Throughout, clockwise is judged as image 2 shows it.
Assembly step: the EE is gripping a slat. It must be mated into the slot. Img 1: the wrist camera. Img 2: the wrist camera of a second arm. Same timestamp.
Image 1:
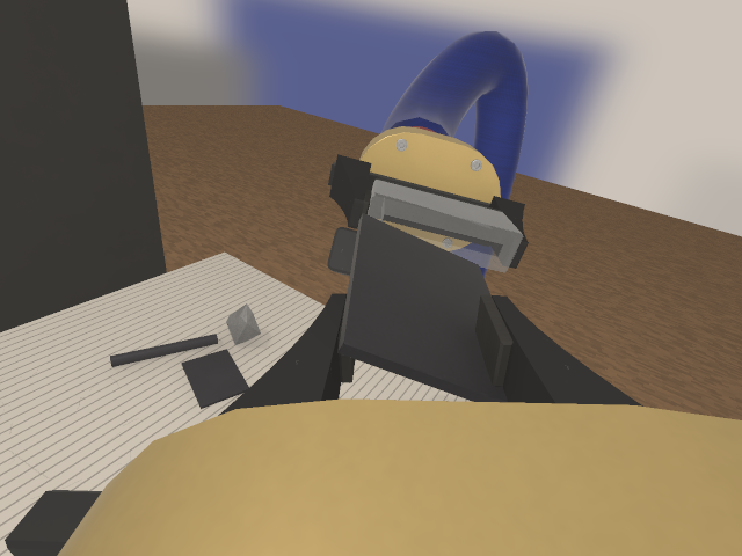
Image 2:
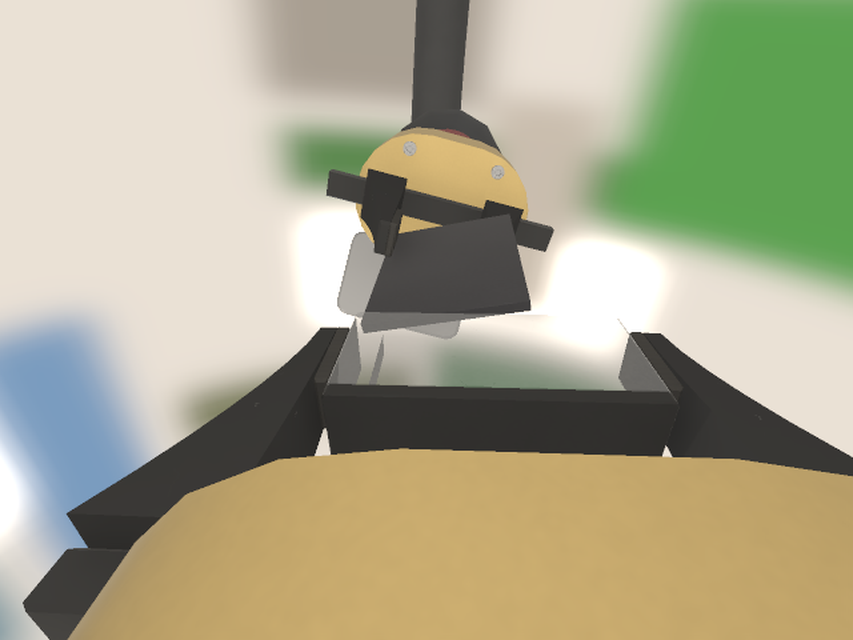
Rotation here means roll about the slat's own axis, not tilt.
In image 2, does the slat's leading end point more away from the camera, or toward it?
Toward
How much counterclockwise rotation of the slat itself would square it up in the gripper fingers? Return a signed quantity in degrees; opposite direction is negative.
-25
